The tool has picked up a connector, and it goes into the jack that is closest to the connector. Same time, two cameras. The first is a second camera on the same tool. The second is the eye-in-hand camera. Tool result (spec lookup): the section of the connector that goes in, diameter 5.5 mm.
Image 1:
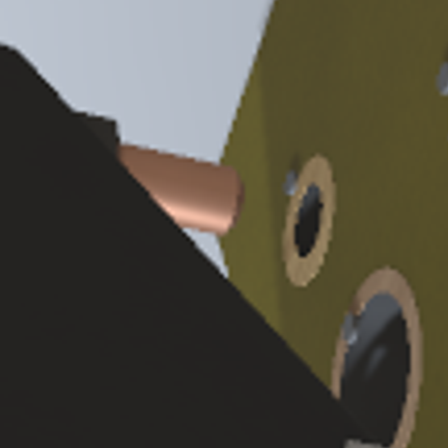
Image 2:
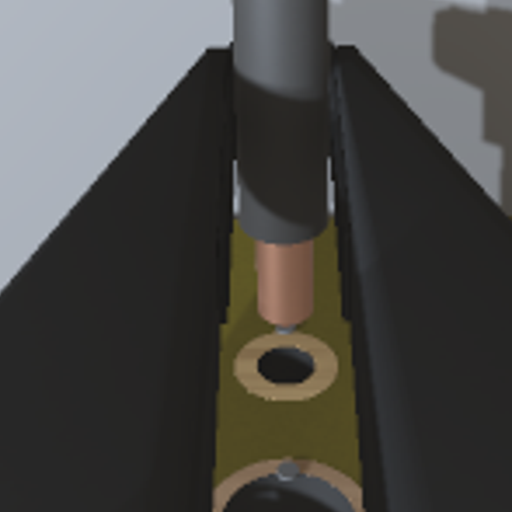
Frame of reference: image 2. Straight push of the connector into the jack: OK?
Yes. It's lined up and straight, so slide it straight in.

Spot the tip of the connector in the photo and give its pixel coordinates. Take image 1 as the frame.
(236, 203)

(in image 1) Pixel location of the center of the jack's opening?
(308, 220)

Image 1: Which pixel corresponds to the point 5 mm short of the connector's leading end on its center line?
(175, 190)

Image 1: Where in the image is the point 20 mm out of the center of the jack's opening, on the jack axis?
(66, 166)

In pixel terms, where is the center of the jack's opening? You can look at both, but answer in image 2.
(286, 365)

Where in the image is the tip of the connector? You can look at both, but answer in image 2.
(285, 314)

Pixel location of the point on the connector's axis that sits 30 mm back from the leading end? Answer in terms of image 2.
(281, 40)

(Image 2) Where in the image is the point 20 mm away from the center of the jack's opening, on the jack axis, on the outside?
(283, 192)

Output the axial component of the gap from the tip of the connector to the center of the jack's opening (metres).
0.0060 m

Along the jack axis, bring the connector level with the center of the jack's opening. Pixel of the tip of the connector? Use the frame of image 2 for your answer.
(286, 364)

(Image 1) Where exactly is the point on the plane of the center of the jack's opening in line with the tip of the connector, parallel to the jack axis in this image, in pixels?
(308, 219)
